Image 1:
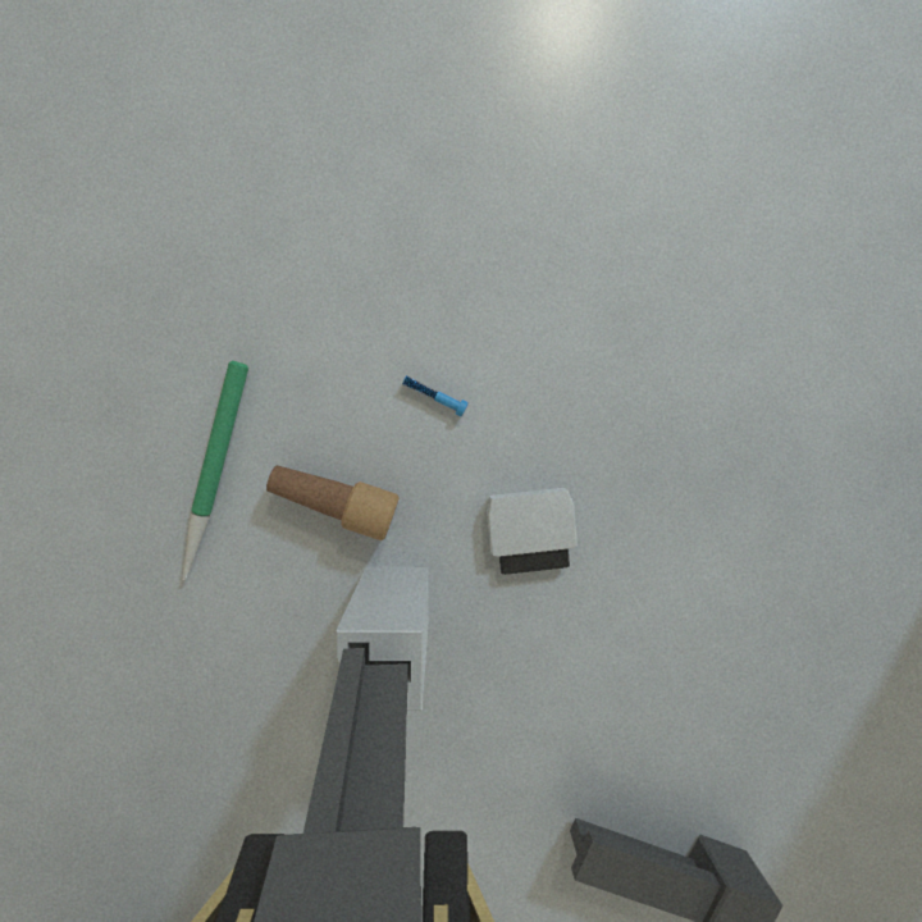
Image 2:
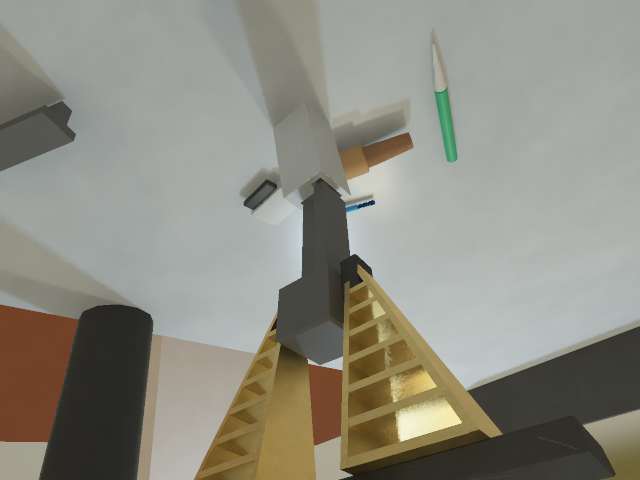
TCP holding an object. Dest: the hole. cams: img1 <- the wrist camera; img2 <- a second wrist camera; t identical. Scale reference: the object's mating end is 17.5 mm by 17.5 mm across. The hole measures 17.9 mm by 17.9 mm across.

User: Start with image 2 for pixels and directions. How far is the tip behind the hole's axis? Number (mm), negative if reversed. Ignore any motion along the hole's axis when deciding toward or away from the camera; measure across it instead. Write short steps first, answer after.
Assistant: Image 2: tip at (320, 200), hole at (317, 196)
Image 1: tip at (376, 674), hole at (379, 671)
Let g be the gap along the axis, d the offset away from image 2's camera, and s the offset to the right in image 2
s ≈ 0.8 mm
In image 2 it looks 2.3 mm out along the axis: 0.72 g + 0.69 d = 2.3
In image 1 it looks 0.8 mm out along the axis: 0.49 g - 0.83 d - 0.26 s = 0.8
Solving: g = 2.8 mm, d = 0.4 mm
So: 0.4

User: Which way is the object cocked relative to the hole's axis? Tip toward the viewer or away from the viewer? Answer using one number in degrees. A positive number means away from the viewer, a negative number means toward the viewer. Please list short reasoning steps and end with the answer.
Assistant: If it were straight, the object would be seen about 47° from end-on
It's seen about 40° from end-on
Its rear end leans 47 - 40 = 7° toward the viewer, so its tip points away from the viewer
So: 7

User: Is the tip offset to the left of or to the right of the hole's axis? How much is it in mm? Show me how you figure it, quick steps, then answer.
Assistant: Tip at (320, 200), hole at (317, 196)
Gap along the axis ≈ 2.8 mm
Pushed straight in, it lands at (319, 196)
Its miss has a component of 1.7 px to the right
Scale that way ≈ 2.01 px/mm
Offset = 1.7 / 2.01 = 0.8 mm
So: 0.8 mm right

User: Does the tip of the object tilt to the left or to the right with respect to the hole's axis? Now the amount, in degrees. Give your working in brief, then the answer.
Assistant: Tip at (320, 200)
50 mm back along its center line: (322, 281)
If it were straight, that would be at (340, 286)
The difference has a component of 15.5 px to the left
At about 2.44 px/mm, that's 15.5 / 2.44 = 6.4 mm
Its rear end leans asin(6.4 / 50) = 7° that way, so its tip points to the right
So: 7° right
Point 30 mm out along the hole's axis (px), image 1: (363, 739)
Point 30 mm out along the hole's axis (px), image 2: (328, 243)
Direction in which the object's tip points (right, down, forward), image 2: [-0.01, -0.73, 0.69]
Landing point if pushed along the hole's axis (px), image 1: (377, 669)

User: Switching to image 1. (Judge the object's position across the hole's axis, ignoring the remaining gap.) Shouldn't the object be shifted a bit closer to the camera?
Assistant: No
